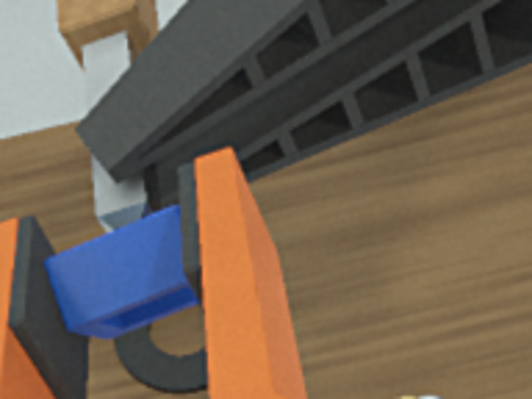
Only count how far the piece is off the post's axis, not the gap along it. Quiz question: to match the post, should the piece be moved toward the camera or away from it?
Away from it
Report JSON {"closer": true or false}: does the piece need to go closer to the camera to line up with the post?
{"closer": false}
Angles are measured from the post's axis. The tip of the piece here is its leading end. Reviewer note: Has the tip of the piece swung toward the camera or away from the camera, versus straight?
The tip has swung 26° toward the camera.
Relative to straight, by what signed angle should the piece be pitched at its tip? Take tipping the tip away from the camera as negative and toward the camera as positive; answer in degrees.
-26°
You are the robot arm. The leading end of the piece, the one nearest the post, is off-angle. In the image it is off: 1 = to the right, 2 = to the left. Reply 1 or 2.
2
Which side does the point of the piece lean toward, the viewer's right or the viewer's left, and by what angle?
The viewer's left, 14°
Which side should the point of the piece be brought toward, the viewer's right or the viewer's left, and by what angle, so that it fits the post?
The viewer's right, 14°
